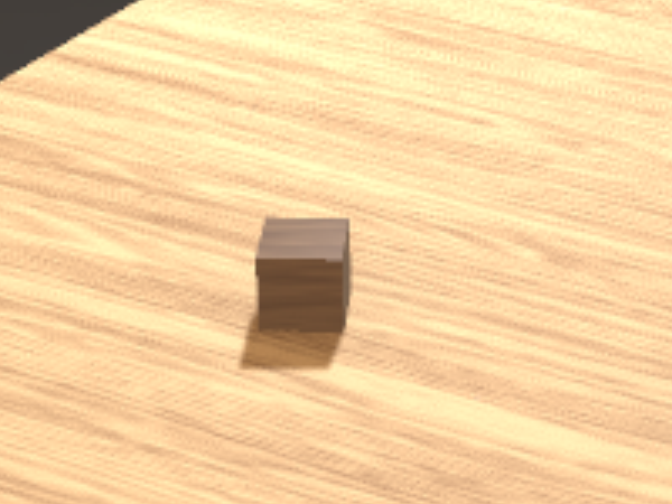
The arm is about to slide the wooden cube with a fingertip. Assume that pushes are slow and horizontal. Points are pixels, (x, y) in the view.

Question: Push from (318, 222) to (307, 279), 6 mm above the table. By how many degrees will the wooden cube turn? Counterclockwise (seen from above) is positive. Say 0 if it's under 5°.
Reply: 0
